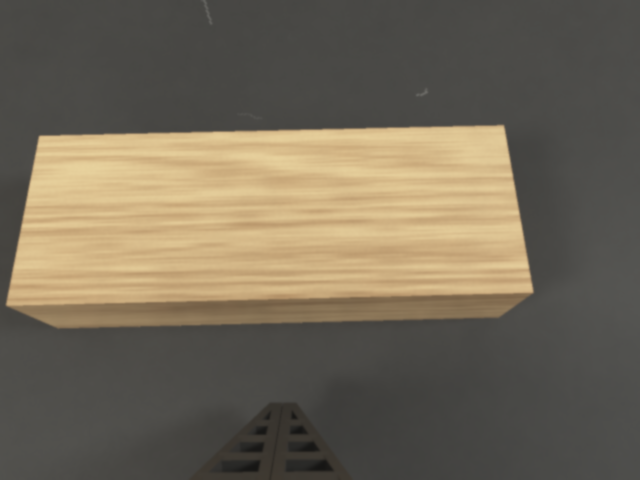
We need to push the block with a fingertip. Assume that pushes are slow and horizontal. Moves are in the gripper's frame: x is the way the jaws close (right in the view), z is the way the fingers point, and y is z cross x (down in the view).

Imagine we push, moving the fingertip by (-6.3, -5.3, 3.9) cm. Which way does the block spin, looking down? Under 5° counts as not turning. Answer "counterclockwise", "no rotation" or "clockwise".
clockwise

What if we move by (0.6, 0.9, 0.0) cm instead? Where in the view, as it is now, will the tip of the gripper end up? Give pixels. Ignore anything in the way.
(308, 448)

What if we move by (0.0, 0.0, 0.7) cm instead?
(285, 401)

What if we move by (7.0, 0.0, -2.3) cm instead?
(598, 474)
